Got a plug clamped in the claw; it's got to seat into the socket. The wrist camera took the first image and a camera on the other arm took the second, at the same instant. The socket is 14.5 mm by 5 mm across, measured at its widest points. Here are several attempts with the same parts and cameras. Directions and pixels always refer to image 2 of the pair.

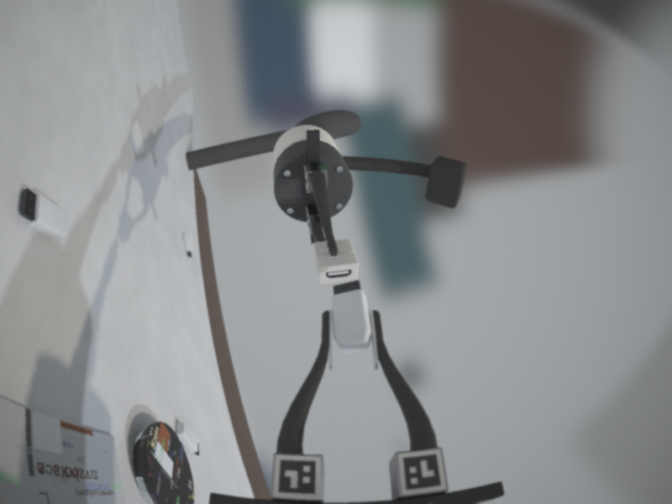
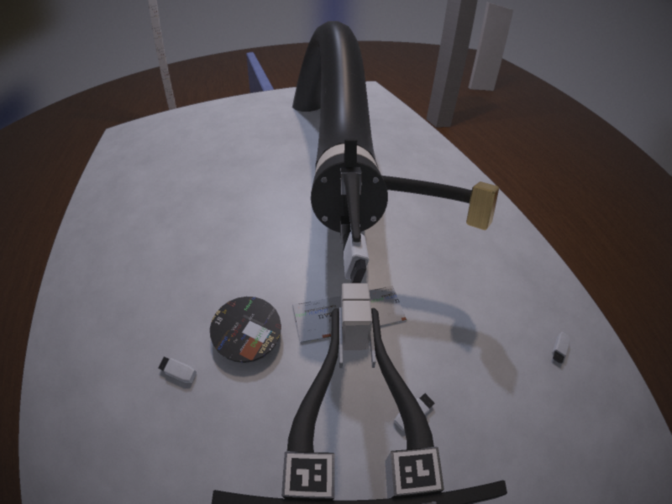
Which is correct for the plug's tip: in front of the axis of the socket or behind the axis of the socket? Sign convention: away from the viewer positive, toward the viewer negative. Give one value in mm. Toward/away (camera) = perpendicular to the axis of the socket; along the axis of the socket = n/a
-1.9
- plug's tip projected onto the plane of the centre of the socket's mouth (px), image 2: [359, 295]
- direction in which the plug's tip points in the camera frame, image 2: [0.02, 0.54, -0.84]

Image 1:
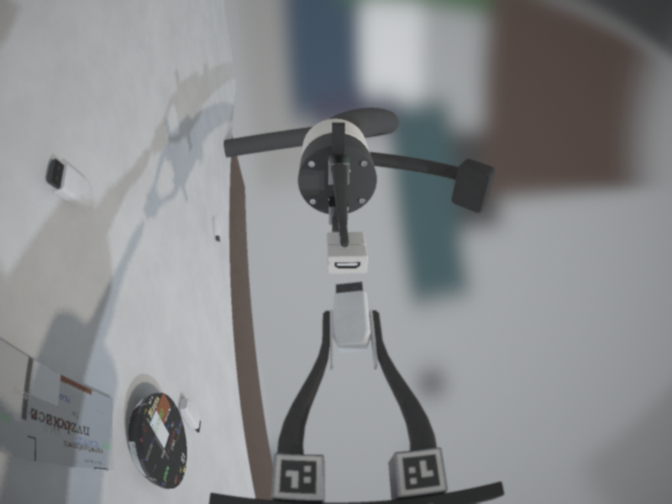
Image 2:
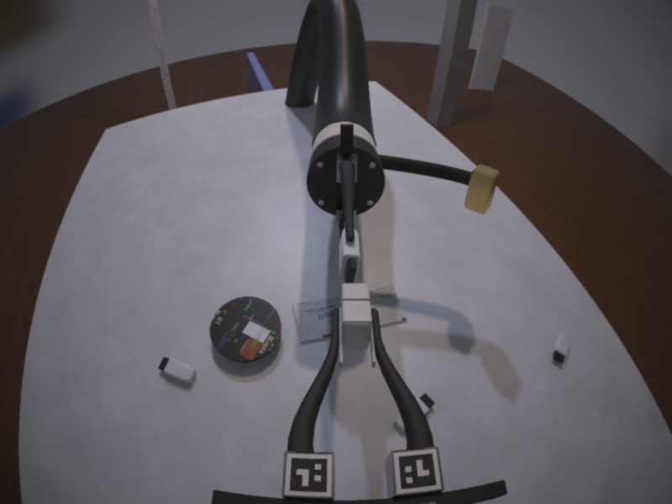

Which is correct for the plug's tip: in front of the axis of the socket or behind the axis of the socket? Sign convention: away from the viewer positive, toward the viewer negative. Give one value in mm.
-0.3
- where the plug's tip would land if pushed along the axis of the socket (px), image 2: [351, 298]
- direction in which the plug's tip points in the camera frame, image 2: [0.00, 0.62, -0.79]
